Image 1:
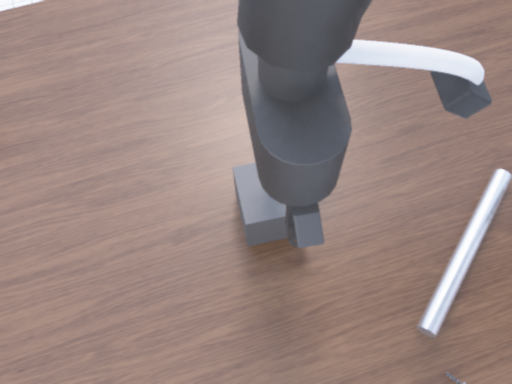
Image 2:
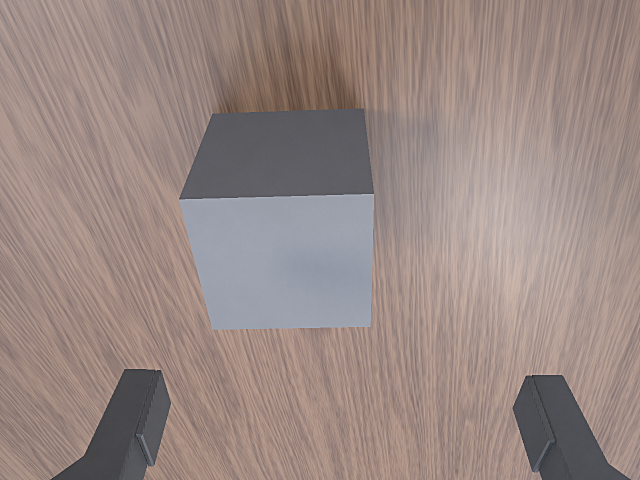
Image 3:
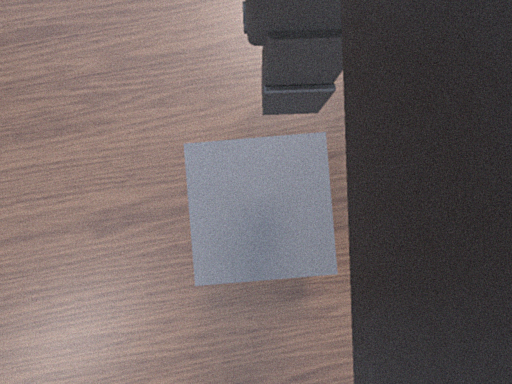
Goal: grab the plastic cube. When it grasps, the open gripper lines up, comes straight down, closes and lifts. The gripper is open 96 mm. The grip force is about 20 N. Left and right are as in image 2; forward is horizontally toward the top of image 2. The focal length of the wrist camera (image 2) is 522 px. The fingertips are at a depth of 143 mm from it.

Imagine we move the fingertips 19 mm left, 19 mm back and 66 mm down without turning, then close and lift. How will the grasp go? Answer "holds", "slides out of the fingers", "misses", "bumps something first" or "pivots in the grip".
holds

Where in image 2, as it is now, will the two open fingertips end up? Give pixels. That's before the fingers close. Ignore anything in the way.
(167, 273) and (410, 276)

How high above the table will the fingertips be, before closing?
56 mm

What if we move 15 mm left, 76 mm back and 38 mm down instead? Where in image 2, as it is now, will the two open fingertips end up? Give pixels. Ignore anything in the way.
(187, 417) and (414, 420)

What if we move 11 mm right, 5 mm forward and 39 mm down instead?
(228, 274) and (523, 278)

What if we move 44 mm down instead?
(198, 276) and (481, 280)

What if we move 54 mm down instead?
(203, 258) and (475, 261)

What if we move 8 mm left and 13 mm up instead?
(125, 427) and (501, 433)

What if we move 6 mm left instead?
(143, 386) and (494, 391)
